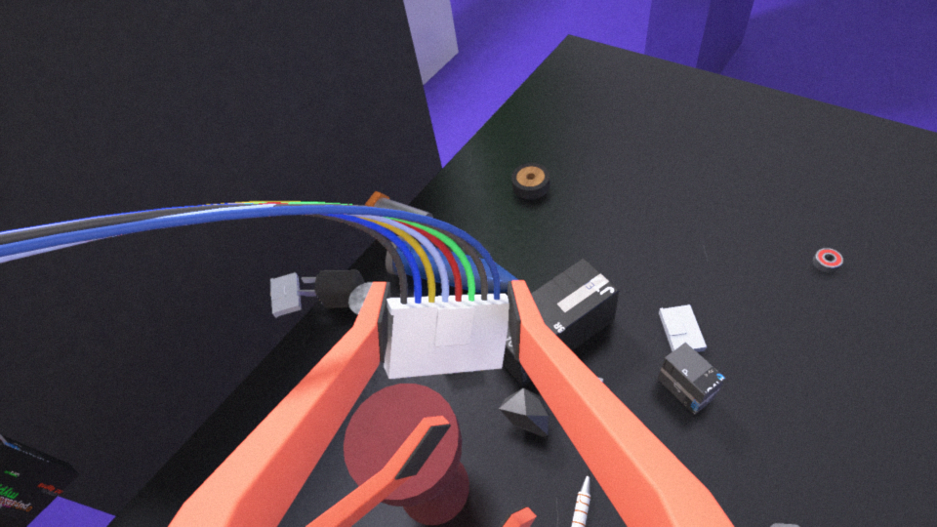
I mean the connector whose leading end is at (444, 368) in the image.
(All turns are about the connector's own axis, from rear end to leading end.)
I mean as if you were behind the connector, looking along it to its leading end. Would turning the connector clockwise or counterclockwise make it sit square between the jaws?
clockwise
